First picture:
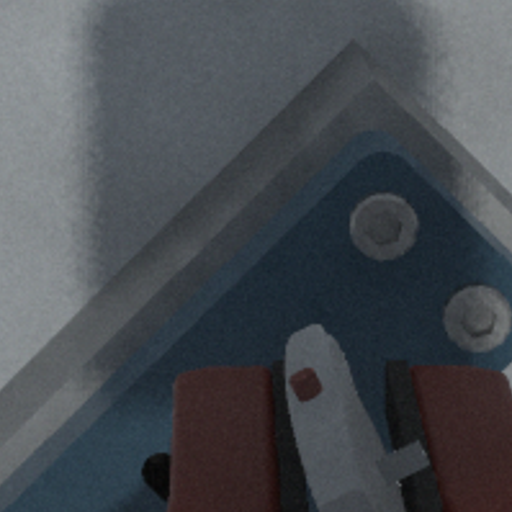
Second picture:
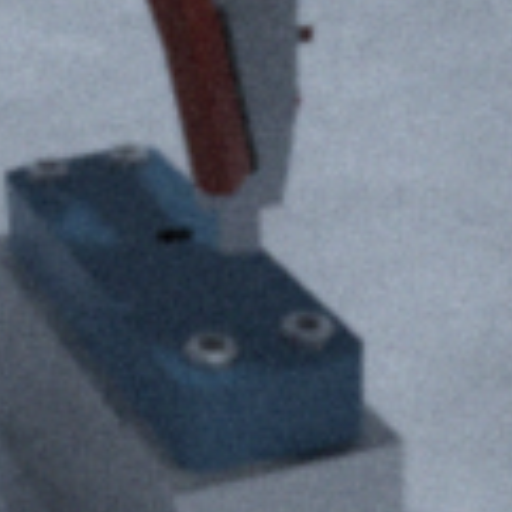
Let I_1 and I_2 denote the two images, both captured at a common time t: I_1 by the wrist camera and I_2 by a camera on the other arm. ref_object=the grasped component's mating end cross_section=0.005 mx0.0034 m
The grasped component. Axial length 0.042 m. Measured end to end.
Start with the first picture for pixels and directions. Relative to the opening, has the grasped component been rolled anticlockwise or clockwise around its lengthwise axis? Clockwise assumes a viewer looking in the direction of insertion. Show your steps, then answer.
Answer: Across its tip, its midline runs from (306, 367) to (342, 350)
Matched to the opening, that would run from (310, 372) to (338, 345)
So it's rolled about 18° clockwise
Answer: clockwise
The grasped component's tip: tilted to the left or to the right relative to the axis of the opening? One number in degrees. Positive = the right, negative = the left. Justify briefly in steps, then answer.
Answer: Tip at (324, 359)
30 mm back along its center line: (356, 491)
If it were straight, that would be at (343, 505)
The difference has a component of 13.2 px to the right
At about 14.98 px/mm, that's 13.2 / 14.98 = 0.9 mm
Its tail end leans asin(0.9 / 30) = 2° that way, so its tip points to the left
Answer: -2
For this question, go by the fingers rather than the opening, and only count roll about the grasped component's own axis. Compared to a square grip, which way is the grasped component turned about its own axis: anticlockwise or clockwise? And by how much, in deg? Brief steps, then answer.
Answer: Across its tip, its midline runs from (306, 367) to (342, 350)
Square in the fingers, that would run from (304, 359) to (344, 359)
So it's rolled about 27° anticlockwise
Answer: anticlockwise, 27 degrees
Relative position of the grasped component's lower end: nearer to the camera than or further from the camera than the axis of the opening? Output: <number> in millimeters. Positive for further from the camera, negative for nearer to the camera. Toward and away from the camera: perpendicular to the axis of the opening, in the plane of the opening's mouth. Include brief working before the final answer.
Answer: The first picture: tip at (324, 359), opening at (168, 478)
The second picture: tip at (238, 247), opening at (174, 234)
Let g be the gap along the axis, d the offset away from the first picture's camera, and s the offset to the right in the first picture
s ≈ 13.6 mm
In the first picture it looks -11.8 mm out along the axis: 0.39 g + 0.91 d - 0.11 s = -11.8
In the second picture it looks -1.6 mm out along the axis: 0.9 g + 0.18 d - 0.4 s = -1.6
Solving: g = 7.1 mm, d = -14.4 mm
Answer: -14.4
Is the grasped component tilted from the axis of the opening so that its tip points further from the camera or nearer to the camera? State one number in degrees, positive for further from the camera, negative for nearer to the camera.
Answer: 2
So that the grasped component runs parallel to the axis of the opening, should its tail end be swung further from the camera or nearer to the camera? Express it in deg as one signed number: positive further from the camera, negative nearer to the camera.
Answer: 2
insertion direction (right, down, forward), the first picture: [0.05, -0.11, 0.99]
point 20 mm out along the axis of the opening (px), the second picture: (171, 90)
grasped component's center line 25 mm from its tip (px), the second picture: (240, 51)
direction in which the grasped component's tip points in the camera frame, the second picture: [0.07, 0.90, 0.43]
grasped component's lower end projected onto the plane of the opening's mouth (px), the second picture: (239, 301)
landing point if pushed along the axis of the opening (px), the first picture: (321, 333)
